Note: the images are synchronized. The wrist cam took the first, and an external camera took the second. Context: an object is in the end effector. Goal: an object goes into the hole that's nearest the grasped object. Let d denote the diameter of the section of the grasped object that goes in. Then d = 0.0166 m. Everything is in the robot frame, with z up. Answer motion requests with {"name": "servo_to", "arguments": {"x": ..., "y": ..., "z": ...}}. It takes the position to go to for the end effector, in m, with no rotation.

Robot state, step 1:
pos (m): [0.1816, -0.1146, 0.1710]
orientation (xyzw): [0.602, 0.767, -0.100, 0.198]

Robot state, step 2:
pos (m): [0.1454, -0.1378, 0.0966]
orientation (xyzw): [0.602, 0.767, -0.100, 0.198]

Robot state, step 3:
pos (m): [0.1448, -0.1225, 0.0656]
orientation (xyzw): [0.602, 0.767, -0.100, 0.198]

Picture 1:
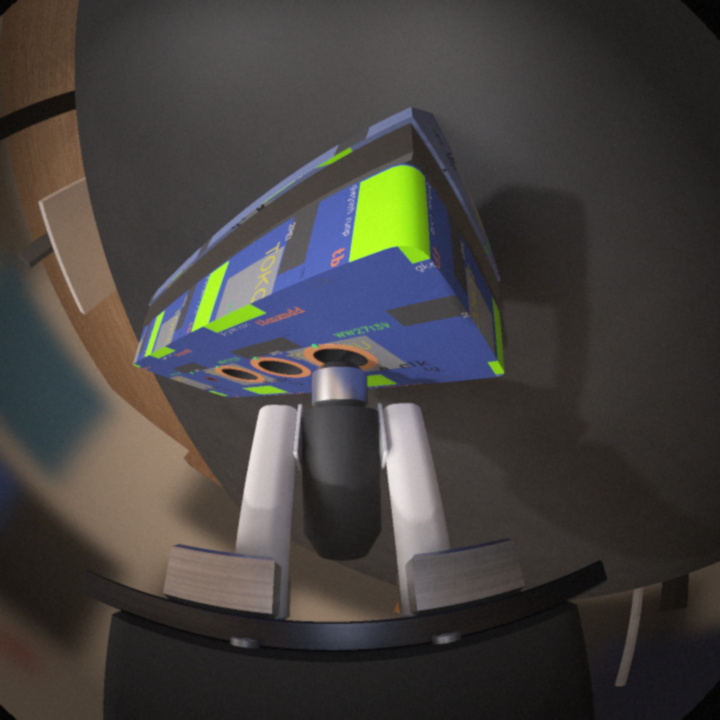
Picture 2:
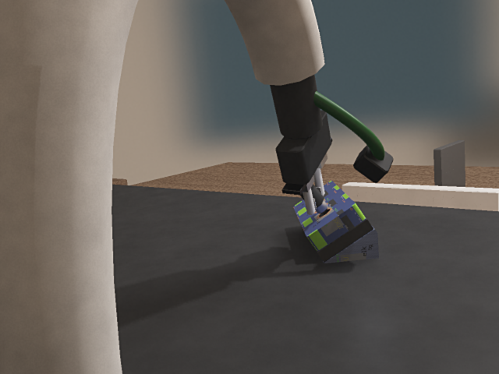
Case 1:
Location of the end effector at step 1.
[0.1816, -0.1146, 0.1710]
